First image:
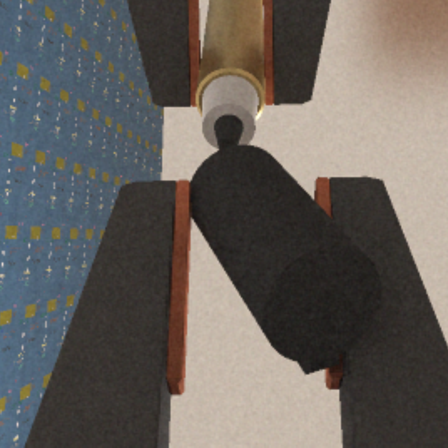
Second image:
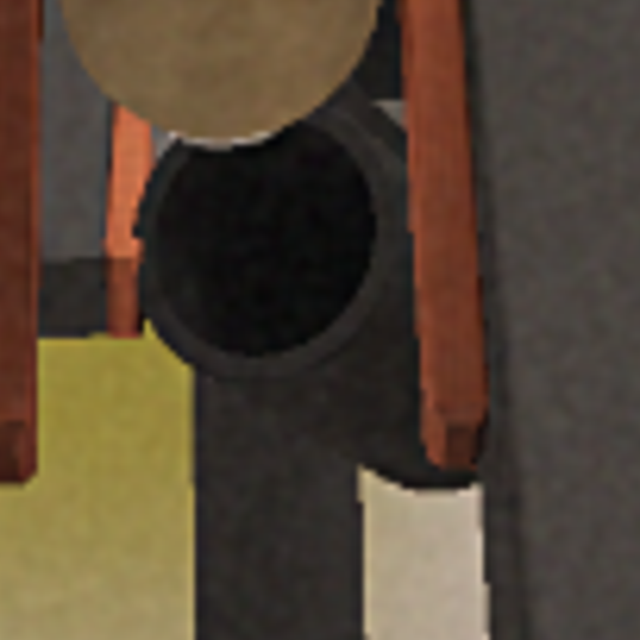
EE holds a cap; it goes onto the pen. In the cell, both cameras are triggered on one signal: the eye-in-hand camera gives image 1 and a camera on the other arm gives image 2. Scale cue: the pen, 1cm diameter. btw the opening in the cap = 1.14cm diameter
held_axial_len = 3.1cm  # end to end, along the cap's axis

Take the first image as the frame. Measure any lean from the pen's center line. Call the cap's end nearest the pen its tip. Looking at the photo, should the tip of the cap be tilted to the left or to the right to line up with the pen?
To the right.
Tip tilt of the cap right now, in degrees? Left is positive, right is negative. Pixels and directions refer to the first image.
+19°
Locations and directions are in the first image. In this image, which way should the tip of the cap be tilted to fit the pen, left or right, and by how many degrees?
Right, 19 degrees
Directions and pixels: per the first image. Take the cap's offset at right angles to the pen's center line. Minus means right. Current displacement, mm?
-2 mm
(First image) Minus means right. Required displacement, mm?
2 mm
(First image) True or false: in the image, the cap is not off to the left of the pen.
True
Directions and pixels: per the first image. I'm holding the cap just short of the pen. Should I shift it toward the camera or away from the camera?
I should shift it away from the camera.
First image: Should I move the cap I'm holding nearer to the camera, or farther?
I should move it farther.
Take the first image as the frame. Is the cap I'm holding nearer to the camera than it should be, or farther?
It's nearer than it should be.
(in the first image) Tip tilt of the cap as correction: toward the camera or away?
As correction, the tip should be tilted 7° toward the camera.
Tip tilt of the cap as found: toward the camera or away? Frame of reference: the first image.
As found, the tip is tilted 7° away from the camera.
